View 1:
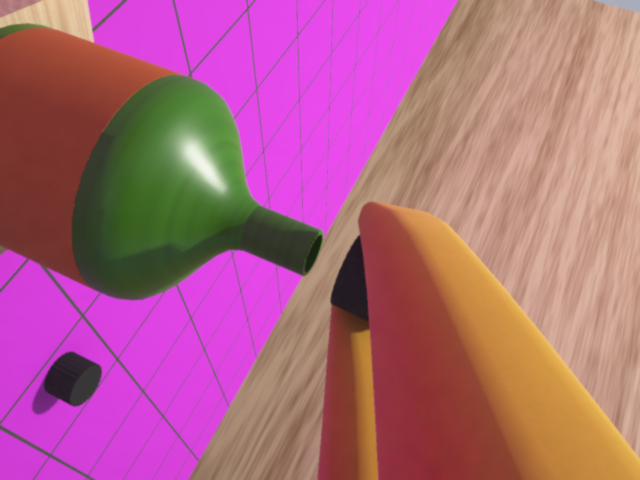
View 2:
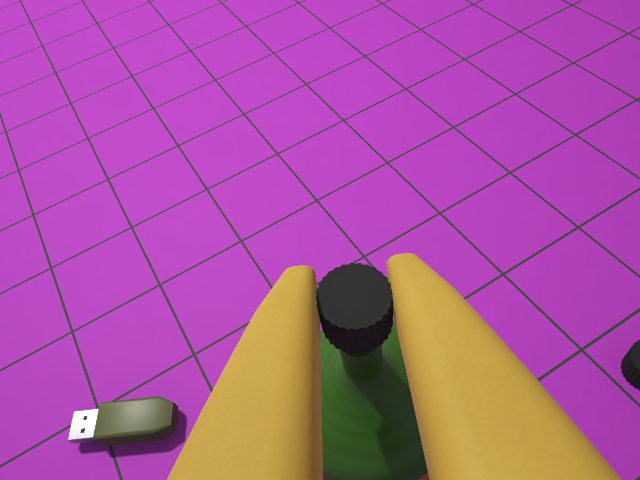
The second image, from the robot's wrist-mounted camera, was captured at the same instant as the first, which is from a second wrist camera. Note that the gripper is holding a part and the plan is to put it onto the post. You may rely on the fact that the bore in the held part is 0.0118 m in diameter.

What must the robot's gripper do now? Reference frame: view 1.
It's lined up and straight, so slide it straight on.
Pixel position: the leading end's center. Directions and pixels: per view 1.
(347, 268)
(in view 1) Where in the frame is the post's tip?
(313, 253)
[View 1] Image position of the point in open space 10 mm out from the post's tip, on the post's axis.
(355, 270)
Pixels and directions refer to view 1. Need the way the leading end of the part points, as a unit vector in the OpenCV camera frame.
[-0.89, -0.39, 0.22]
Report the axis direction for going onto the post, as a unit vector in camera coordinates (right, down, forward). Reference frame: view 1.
[-0.90, -0.37, 0.22]
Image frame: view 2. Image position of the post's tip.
(358, 337)
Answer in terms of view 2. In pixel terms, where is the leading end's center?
(357, 320)
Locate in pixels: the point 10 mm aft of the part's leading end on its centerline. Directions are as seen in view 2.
(354, 299)
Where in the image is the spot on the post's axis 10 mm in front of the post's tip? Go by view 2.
(355, 317)
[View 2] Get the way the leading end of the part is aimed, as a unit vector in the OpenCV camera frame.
[0.11, 0.59, 0.80]
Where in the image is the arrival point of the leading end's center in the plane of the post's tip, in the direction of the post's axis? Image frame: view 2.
(359, 336)
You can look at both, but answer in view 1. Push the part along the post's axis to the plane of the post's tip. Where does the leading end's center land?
(313, 254)
